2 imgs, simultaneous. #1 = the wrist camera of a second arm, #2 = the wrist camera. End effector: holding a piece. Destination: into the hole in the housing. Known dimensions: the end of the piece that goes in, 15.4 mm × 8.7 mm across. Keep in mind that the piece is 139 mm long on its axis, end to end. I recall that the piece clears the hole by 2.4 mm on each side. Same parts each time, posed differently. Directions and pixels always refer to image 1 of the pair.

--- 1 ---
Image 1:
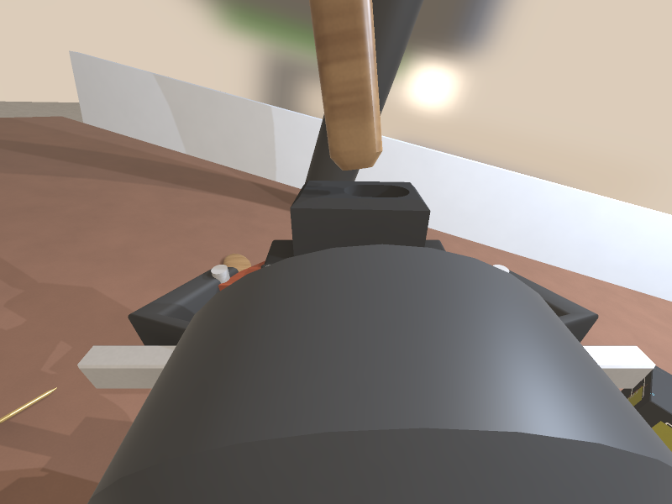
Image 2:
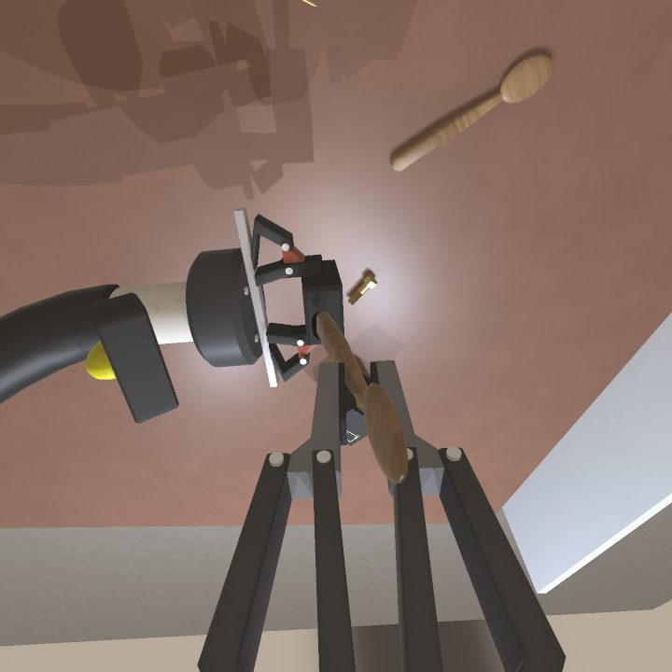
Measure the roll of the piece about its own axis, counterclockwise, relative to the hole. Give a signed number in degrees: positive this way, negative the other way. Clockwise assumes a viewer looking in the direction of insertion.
-4
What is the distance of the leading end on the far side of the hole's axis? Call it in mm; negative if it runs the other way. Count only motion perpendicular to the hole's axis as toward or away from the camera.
-1
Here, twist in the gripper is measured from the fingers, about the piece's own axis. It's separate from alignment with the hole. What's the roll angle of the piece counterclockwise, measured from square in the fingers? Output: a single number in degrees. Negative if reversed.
-3
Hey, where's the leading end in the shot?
(357, 168)
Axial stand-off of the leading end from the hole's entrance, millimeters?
7 mm

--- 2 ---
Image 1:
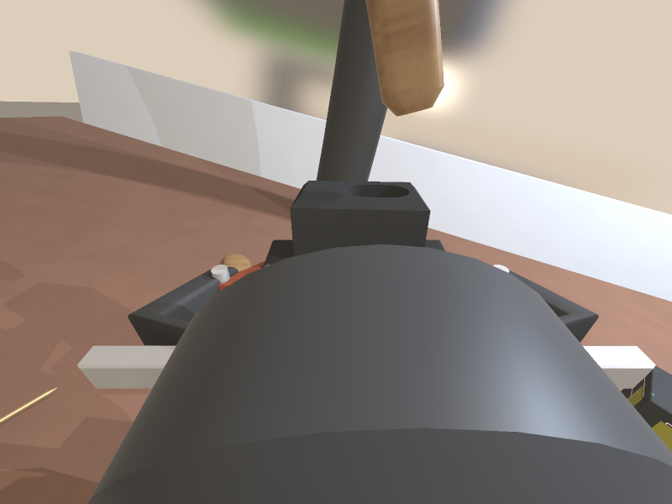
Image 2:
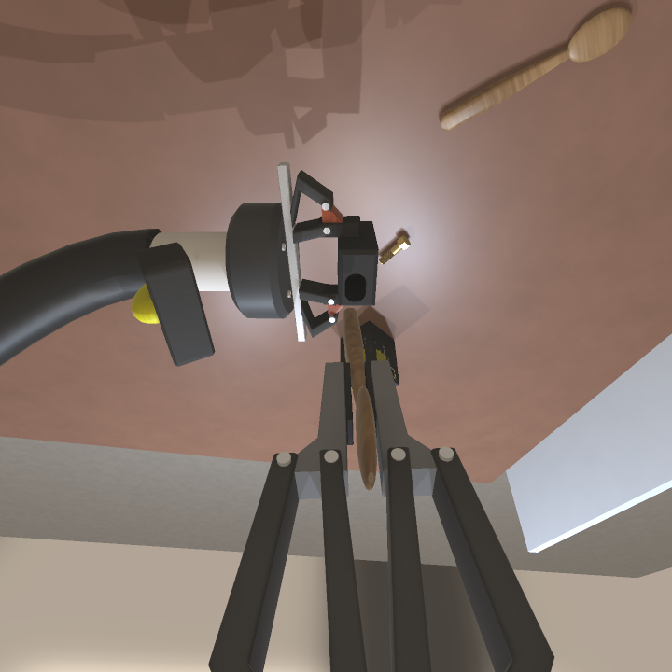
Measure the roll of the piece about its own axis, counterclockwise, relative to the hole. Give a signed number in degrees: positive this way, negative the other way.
0
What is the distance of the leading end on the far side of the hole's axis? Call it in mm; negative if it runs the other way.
-3
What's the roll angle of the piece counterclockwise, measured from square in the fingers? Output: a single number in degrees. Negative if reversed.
-2
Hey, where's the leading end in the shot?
(414, 111)
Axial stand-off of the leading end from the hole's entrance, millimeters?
22 mm

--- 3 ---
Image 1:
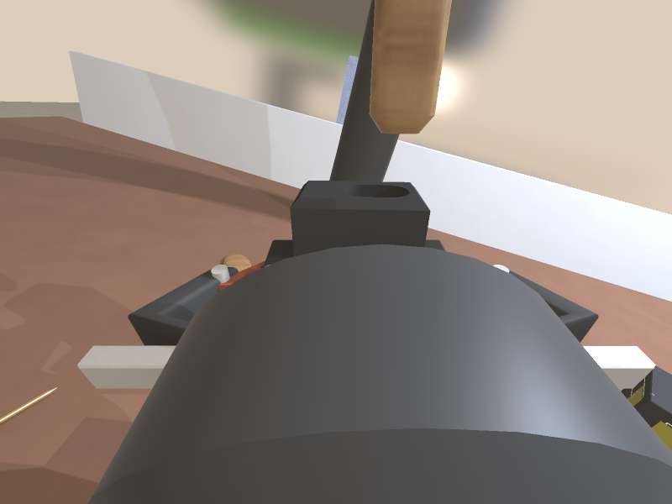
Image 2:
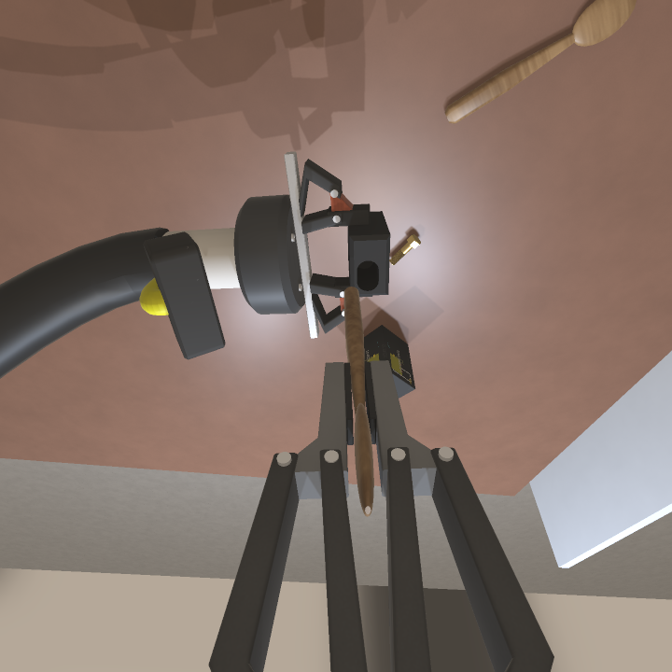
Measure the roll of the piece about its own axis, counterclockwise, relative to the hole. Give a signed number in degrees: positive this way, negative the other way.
0
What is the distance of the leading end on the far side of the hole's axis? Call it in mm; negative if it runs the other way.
-10
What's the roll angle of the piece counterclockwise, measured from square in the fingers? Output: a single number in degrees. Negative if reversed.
0
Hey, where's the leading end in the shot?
(399, 132)
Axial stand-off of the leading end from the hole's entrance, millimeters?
18 mm

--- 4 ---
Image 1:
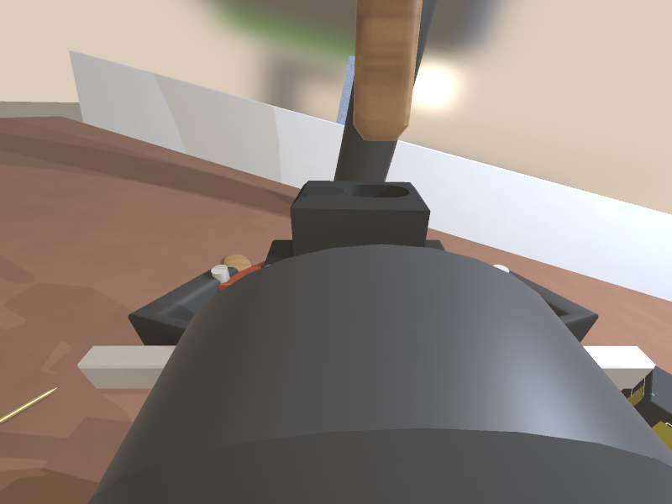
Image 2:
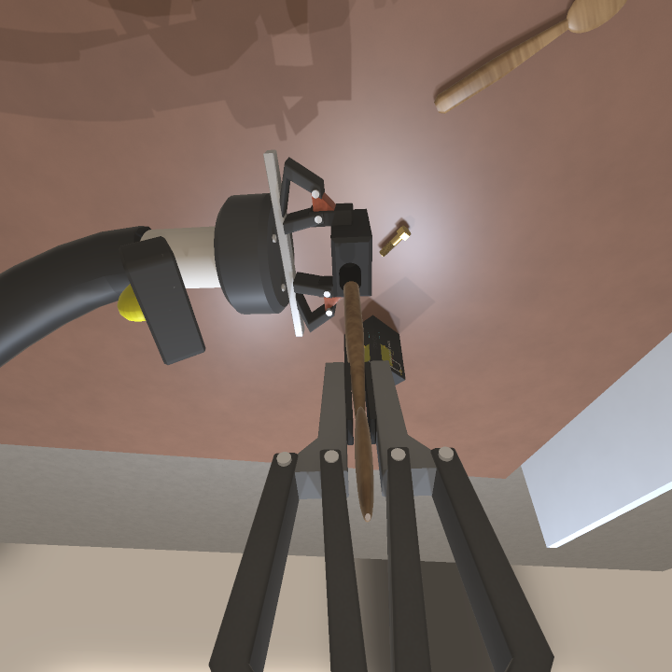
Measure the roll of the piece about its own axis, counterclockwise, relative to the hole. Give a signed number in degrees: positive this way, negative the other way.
0
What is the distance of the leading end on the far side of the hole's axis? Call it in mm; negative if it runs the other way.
0
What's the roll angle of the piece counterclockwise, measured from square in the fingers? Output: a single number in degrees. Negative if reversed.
0
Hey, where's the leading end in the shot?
(379, 139)
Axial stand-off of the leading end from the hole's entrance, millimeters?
15 mm
